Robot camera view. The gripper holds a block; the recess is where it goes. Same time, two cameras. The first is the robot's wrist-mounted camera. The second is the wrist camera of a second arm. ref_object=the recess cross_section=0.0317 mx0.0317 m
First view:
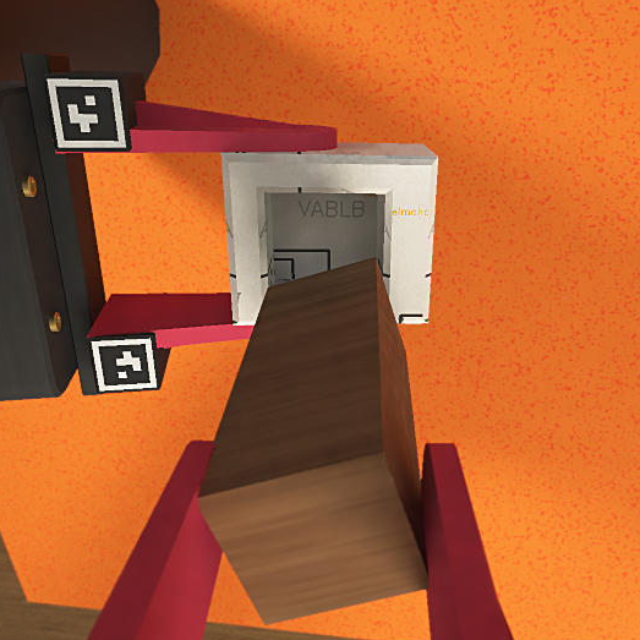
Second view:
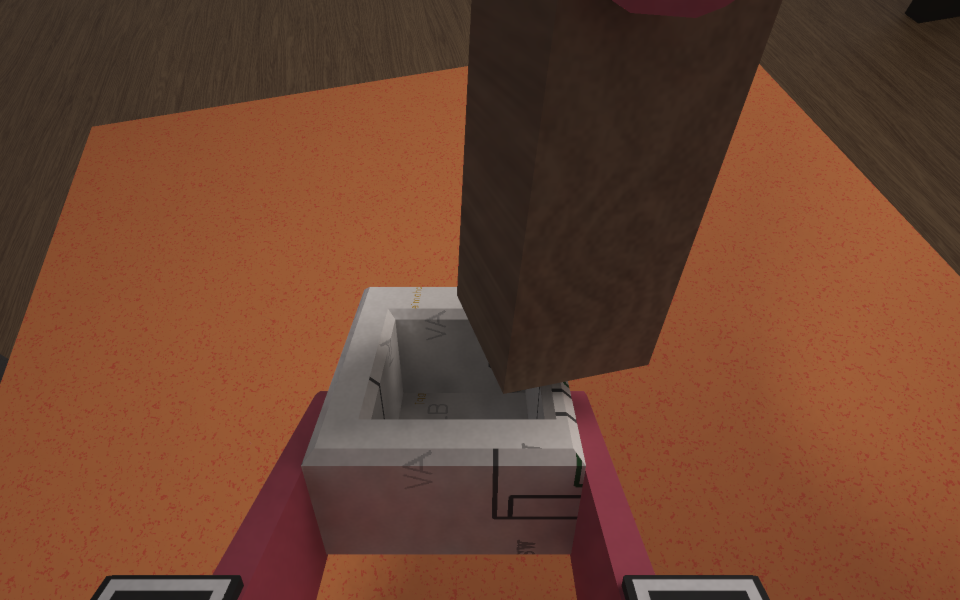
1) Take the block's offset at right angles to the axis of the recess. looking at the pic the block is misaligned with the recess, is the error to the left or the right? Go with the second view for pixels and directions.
to the right
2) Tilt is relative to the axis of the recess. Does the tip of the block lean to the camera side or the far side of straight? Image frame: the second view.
It leans to the far side, by 4°.
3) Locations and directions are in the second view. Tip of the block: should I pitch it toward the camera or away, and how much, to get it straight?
Toward, 4°
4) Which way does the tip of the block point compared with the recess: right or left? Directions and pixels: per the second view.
Left
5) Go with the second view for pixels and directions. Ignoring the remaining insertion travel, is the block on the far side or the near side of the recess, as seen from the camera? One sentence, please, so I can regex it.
It is on the far side.
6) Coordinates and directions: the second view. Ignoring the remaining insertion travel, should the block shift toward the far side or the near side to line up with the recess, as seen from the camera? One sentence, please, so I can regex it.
It should shift toward the near side.
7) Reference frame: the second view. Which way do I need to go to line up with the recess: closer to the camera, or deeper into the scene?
Closer to the camera.
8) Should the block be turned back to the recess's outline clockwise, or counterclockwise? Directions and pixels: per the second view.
clockwise
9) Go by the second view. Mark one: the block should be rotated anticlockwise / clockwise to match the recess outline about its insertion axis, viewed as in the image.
clockwise
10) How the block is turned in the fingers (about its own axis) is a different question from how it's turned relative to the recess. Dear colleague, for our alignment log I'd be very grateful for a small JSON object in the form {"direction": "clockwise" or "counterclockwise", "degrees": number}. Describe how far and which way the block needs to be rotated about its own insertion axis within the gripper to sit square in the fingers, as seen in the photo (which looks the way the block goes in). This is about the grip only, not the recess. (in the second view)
{"direction": "clockwise", "degrees": 18}
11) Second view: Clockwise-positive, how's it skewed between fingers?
-18°
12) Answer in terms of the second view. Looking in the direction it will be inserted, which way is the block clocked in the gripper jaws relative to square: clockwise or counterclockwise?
Counterclockwise
